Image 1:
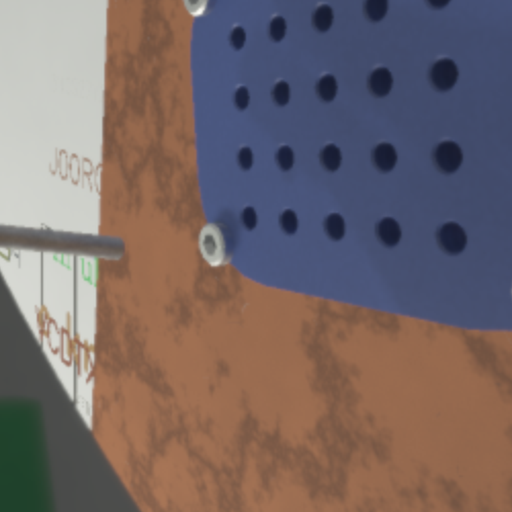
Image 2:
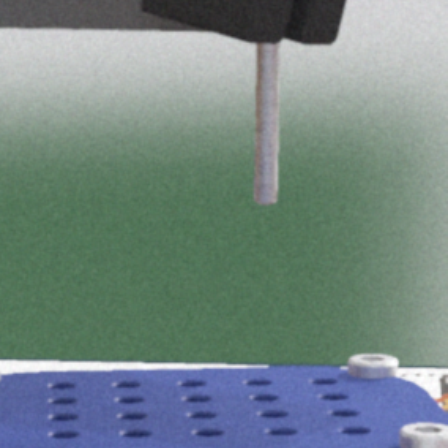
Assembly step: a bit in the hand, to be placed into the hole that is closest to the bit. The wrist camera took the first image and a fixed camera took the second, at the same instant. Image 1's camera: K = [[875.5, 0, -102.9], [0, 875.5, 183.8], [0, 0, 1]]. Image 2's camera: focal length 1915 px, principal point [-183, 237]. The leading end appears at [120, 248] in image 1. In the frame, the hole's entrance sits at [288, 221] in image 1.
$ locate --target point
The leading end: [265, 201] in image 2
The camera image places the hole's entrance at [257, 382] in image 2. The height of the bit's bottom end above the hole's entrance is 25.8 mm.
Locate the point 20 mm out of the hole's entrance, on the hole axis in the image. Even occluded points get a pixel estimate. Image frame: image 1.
[163, 235]

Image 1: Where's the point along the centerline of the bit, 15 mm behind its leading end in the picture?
[19, 238]

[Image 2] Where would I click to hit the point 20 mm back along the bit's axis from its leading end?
[268, 64]

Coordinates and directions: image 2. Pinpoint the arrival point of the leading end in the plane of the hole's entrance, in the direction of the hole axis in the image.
[267, 380]

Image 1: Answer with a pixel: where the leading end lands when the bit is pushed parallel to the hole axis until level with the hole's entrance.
[281, 230]

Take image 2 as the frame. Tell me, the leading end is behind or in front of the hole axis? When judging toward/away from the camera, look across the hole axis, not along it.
Behind

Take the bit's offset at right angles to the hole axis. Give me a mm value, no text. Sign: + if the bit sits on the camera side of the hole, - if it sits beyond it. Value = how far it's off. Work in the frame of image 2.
-1.5

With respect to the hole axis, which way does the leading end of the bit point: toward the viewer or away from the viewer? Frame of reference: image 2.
Away

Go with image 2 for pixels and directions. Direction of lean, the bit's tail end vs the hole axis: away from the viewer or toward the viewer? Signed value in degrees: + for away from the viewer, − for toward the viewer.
-11
